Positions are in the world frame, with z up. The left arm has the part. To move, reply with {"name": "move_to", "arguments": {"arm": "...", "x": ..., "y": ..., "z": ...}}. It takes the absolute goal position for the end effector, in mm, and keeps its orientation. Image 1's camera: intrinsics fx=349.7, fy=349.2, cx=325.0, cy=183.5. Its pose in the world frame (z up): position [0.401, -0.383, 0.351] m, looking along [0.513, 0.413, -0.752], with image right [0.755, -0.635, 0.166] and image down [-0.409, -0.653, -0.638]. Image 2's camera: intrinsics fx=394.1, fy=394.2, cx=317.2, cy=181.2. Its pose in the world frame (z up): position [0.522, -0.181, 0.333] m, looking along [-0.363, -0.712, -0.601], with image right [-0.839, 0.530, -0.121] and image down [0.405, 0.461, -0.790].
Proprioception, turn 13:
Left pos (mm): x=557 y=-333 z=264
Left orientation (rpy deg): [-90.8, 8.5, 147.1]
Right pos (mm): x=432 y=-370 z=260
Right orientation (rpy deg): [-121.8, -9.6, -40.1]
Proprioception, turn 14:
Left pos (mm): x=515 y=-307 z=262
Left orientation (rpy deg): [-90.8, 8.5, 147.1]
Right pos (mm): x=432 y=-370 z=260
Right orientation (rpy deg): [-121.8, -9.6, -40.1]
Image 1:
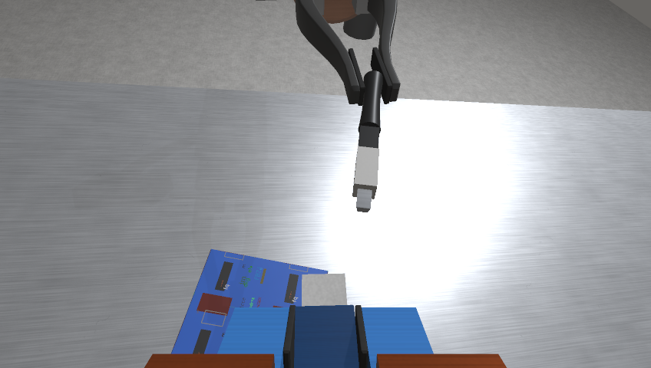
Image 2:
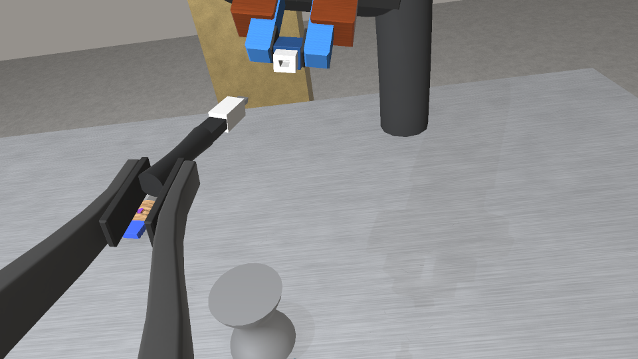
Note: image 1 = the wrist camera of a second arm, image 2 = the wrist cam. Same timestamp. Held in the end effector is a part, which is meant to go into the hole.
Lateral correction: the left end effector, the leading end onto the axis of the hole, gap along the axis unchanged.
{"name": "move_to", "arguments": {"arm": "left", "x": 503, "y": -298, "z": 267}}
